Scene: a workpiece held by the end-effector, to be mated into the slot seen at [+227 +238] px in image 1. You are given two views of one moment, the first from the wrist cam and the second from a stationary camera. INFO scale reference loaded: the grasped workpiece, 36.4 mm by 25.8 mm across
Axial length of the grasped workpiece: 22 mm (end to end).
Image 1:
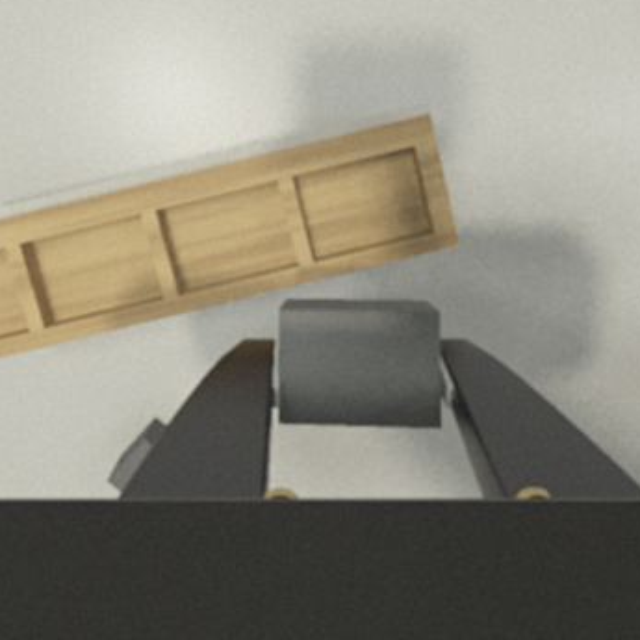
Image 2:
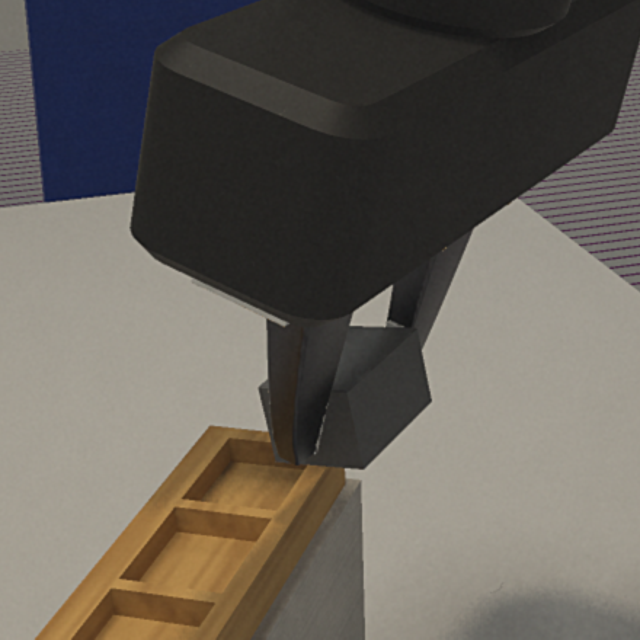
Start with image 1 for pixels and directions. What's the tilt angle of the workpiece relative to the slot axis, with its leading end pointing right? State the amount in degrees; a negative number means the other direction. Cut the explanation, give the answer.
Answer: 5
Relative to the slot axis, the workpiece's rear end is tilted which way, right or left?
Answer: left
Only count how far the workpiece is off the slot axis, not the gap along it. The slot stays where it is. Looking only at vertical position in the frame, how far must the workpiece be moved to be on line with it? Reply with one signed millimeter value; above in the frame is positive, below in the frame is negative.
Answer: +26 mm
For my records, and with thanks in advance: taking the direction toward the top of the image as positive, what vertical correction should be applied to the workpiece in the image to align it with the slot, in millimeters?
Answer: +26 mm
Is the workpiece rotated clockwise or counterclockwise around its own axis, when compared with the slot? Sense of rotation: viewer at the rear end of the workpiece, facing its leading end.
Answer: clockwise
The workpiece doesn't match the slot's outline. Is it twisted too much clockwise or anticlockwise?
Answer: clockwise
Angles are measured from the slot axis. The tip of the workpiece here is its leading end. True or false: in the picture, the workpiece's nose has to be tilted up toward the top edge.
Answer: True
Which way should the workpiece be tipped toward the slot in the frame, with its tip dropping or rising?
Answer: rising
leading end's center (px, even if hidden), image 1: x=355, y=348
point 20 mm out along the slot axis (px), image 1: x=219, y=250
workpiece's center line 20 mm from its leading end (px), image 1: x=358, y=366
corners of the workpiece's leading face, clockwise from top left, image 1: x=288, y=300, x=423, y=301, x=424, y=399, x=288, y=395
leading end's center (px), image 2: x=355, y=432
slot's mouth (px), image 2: x=197, y=547
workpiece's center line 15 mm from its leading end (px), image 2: x=343, y=379
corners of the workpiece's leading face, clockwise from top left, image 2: x=278, y=462, x=348, y=398, x=430, y=403, x=363, y=469
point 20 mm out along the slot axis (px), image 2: x=192, y=476
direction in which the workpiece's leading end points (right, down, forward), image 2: [0.21, 0.92, 0.34]
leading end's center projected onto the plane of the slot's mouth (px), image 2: x=357, y=509
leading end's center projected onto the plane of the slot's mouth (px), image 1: x=347, y=322
